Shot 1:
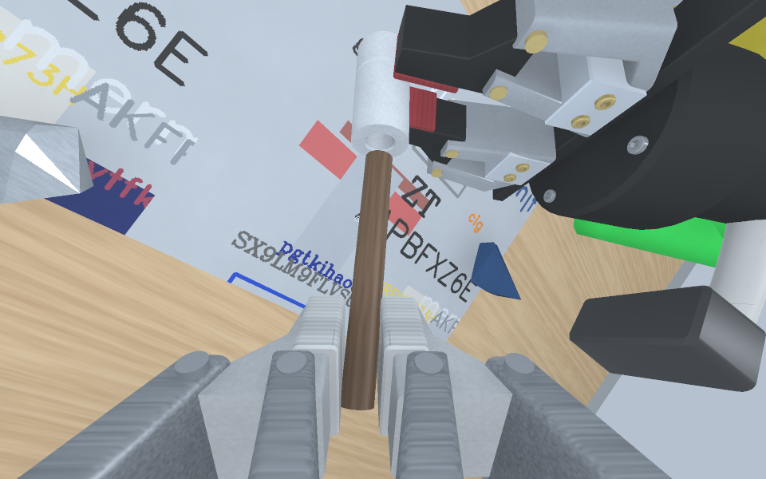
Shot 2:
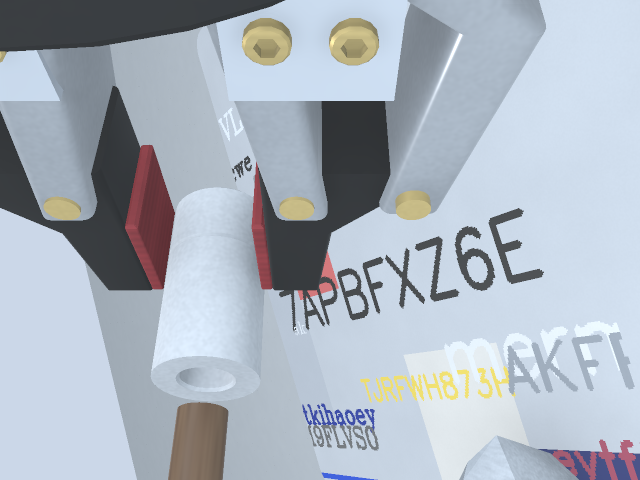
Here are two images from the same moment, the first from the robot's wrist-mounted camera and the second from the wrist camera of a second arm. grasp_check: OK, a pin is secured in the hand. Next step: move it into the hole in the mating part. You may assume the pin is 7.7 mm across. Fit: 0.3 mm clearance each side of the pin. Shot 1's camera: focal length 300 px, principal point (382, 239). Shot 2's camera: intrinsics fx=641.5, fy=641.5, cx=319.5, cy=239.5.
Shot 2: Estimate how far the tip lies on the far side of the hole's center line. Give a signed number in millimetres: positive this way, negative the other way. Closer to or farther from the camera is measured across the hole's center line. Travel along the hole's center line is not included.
0.0

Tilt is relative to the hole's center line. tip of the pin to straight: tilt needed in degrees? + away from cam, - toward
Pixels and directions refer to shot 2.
+3°

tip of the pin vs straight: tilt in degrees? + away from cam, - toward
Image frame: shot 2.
-3°

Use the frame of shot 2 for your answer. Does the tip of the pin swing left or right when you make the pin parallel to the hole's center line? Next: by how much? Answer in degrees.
Left, 1 deg

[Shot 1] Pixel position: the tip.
(379, 158)

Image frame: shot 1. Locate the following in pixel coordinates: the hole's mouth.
(379, 143)

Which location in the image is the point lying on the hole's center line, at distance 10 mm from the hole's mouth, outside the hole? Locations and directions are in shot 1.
(378, 173)

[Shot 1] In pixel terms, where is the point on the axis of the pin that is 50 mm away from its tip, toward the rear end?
(362, 342)

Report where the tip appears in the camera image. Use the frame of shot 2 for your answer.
(203, 411)

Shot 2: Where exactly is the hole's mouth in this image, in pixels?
(206, 380)

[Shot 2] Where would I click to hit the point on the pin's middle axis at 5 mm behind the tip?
(199, 444)

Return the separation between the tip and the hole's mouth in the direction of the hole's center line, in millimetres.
5.0 mm

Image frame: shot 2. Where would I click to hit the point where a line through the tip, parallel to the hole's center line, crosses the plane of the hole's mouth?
(206, 380)

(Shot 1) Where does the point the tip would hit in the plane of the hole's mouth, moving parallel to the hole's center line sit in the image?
(379, 143)
